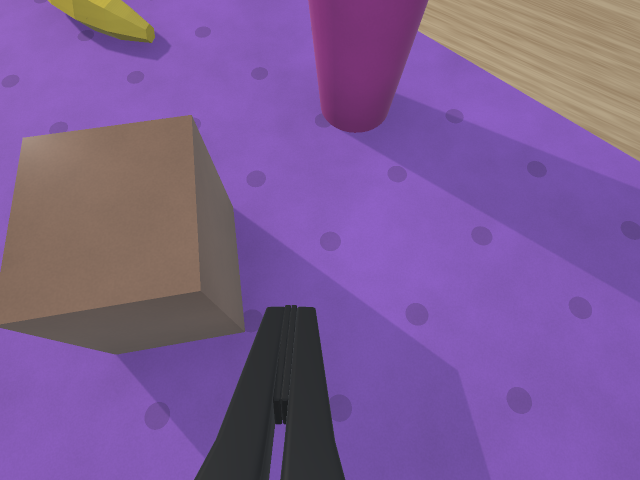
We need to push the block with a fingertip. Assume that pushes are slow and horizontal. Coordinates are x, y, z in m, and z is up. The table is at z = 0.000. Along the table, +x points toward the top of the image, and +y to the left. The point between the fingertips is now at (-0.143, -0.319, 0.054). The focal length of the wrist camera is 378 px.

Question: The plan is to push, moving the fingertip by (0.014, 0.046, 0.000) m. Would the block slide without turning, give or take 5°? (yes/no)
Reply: no

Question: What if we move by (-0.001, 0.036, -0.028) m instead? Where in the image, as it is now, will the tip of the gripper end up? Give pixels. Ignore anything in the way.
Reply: (206, 332)

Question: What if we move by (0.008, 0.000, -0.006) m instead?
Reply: (294, 298)

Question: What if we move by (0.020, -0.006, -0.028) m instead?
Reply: (311, 282)

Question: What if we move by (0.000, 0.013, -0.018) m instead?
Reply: (260, 325)

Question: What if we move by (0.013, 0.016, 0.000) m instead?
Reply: (248, 279)

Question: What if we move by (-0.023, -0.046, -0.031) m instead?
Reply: (414, 392)

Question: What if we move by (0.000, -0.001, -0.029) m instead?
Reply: (300, 330)

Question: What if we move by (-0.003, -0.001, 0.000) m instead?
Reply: (295, 324)
